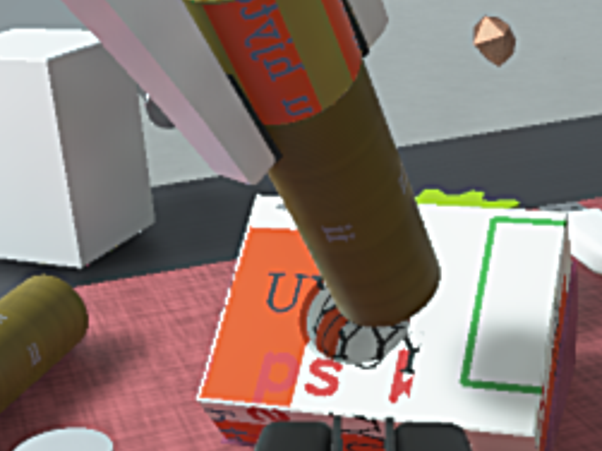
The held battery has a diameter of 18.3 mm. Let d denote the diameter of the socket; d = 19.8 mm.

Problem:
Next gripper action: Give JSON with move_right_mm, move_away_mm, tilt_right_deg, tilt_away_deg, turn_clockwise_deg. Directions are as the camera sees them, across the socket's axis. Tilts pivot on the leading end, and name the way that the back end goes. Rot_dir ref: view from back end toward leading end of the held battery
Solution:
{"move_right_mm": -6.6, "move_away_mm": 8.0, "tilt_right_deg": 3, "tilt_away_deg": -8, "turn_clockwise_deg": 0}
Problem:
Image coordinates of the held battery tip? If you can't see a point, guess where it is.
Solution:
[387, 283]
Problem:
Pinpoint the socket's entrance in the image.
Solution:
[357, 313]
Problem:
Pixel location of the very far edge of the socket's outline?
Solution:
[342, 271]
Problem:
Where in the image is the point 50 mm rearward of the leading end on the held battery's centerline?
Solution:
[282, 46]
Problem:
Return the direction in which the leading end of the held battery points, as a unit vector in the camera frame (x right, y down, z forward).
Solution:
[0.28, 0.54, 0.79]
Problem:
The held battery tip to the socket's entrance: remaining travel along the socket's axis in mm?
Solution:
17.8 mm
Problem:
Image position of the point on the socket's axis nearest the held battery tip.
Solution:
[336, 260]
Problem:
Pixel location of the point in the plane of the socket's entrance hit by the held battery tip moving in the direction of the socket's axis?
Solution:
[405, 336]
